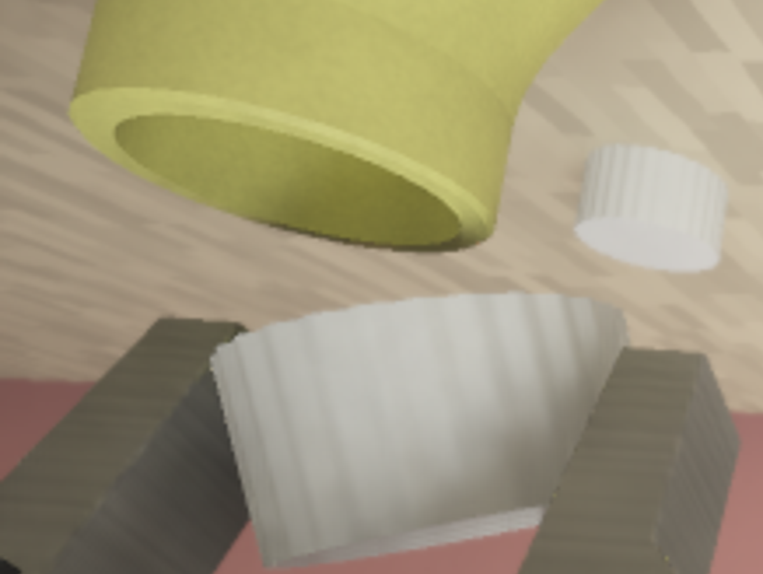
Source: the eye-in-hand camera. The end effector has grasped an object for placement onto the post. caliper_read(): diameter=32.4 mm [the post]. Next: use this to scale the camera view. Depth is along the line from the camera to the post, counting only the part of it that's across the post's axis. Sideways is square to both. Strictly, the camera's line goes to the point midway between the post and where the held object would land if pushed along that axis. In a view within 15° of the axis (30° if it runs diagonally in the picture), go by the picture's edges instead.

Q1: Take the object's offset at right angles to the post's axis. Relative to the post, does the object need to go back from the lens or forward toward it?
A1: Forward toward the lens, 9.8 mm.

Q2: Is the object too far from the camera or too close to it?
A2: Too far from the camera, by 9.8 mm.

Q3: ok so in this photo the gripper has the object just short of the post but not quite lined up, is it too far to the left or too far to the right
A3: too far to the right

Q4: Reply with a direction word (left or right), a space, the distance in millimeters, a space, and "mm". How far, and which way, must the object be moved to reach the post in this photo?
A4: left 13.4 mm

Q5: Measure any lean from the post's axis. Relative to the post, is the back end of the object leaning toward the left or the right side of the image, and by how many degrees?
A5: Toward the right side, 20 degrees

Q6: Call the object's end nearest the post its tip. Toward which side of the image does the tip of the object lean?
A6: Left

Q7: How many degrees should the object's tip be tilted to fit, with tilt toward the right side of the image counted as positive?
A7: 20°
